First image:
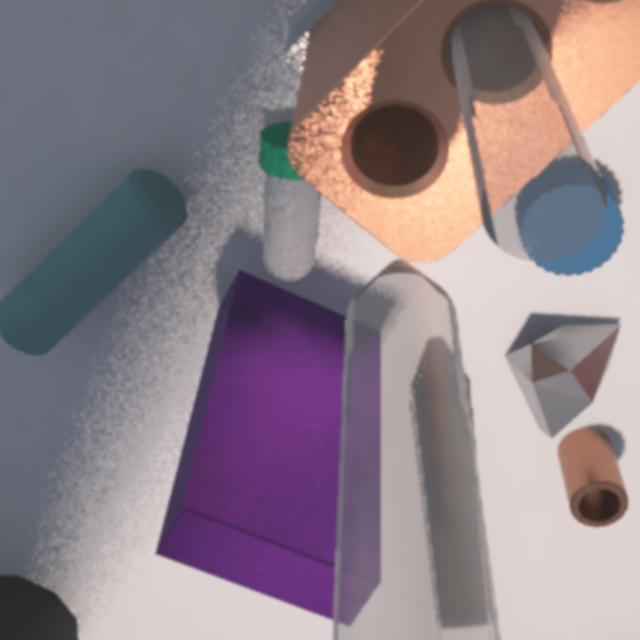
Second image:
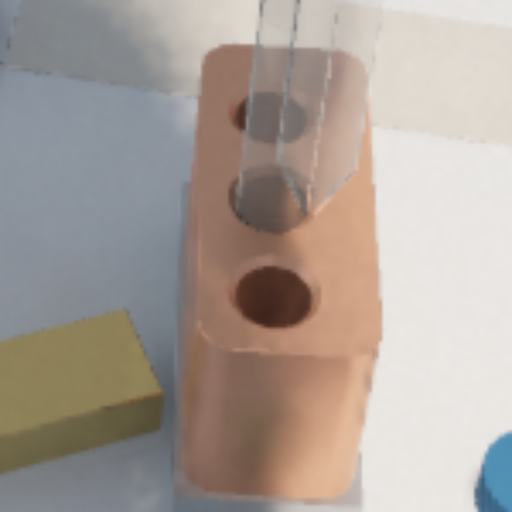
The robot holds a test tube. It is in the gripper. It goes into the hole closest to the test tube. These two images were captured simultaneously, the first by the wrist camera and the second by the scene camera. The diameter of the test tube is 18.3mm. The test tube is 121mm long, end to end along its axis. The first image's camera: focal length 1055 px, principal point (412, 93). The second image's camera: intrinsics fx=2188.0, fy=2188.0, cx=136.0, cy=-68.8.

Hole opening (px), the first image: (394, 150)
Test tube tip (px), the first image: (399, 270)
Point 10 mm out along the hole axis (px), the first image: (395, 171)
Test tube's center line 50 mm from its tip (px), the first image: (407, 460)
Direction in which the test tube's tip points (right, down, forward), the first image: [-0.04, -0.36, 0.93]
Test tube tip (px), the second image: (310, 206)
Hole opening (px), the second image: (274, 291)
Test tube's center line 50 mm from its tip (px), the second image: (332, 49)
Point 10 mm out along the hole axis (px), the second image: (278, 265)
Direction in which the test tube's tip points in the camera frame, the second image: [-0.05, 0.76, 0.65]
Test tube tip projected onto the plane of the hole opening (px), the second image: (294, 307)
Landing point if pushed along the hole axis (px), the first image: (396, 178)

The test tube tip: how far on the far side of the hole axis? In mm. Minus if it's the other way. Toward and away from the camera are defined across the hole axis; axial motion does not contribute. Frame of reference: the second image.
-4

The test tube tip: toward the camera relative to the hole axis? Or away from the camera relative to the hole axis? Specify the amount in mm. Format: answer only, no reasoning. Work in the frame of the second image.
Toward, 4 mm

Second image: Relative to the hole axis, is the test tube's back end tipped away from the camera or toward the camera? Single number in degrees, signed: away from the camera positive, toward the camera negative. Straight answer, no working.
+1

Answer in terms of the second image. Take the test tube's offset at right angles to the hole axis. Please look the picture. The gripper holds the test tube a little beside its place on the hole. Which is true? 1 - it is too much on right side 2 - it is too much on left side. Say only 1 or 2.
1

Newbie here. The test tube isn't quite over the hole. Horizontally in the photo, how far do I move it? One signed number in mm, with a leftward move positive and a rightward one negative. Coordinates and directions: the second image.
+5 mm
